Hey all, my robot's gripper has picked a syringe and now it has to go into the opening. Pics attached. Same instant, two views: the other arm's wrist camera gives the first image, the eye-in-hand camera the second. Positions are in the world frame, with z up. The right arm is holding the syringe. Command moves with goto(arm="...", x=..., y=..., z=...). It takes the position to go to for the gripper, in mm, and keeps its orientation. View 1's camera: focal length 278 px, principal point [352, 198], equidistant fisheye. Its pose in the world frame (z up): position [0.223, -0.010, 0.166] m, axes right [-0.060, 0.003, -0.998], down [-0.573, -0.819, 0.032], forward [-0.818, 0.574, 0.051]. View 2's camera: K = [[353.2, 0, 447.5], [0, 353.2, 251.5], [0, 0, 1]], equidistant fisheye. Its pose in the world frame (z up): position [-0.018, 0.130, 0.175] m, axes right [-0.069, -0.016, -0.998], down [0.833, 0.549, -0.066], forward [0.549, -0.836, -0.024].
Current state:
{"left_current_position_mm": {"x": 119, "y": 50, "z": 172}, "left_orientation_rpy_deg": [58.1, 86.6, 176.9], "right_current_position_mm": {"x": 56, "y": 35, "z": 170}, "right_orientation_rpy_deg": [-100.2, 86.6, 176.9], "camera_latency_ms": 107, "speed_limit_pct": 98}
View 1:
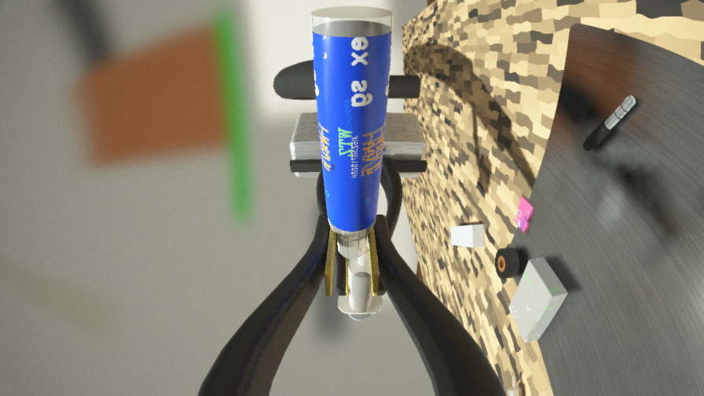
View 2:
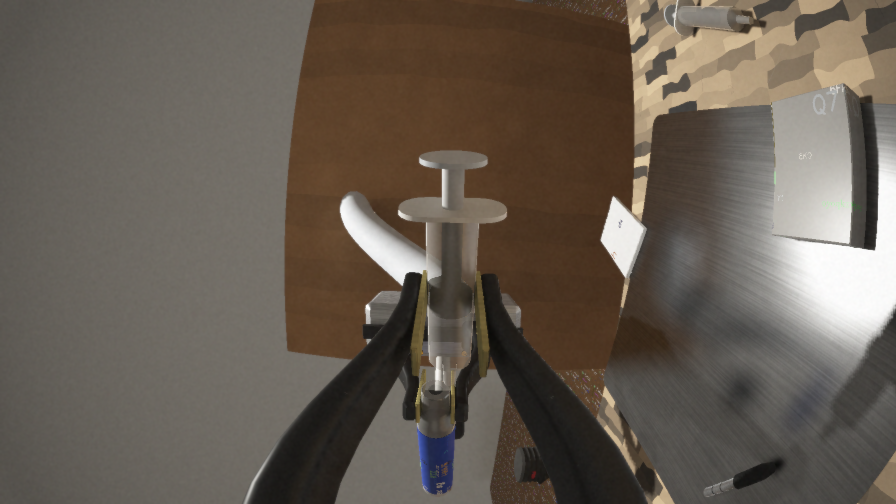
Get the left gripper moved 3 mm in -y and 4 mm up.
goto(arm="left", x=119, y=47, z=176)
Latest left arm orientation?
[58.1, 86.6, 176.9]
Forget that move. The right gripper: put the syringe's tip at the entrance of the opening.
goto(arm="right", x=67, y=32, z=175)
